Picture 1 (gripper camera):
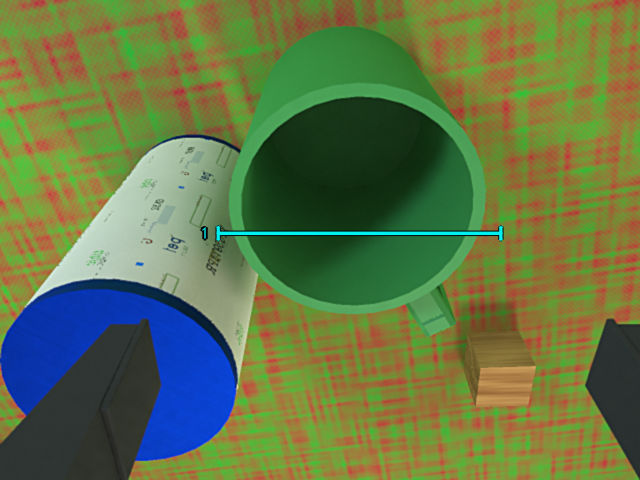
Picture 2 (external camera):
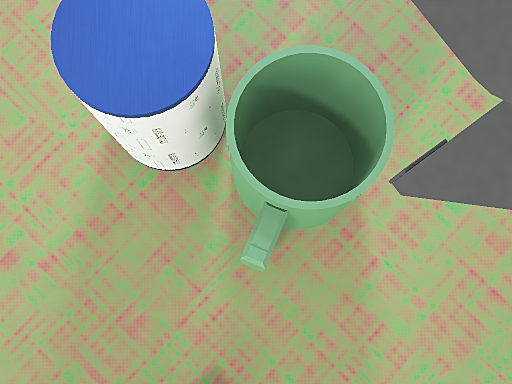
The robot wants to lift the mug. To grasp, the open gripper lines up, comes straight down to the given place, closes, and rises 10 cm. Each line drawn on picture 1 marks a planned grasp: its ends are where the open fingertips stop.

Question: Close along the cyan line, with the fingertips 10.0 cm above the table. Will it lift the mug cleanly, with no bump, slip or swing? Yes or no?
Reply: No

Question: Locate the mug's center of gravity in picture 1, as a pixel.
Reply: (356, 160)
